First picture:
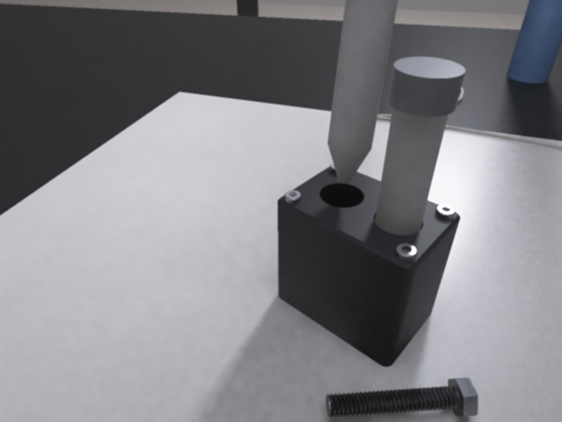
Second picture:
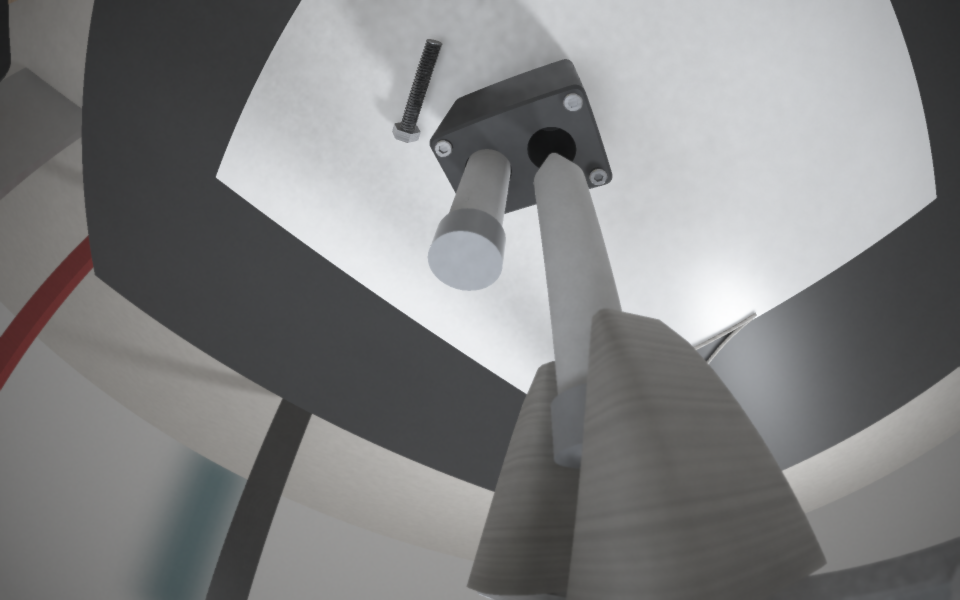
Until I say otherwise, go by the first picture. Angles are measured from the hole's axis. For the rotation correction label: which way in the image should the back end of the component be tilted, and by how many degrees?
Left, 2.7°

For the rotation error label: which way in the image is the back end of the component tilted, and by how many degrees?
Right, 2.7°

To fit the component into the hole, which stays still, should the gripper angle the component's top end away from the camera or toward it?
Angle the top end 9.3 degrees toward the camera.

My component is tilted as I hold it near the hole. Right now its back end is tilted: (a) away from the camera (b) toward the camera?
a

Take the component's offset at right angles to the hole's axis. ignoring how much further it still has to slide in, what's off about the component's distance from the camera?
it's too far
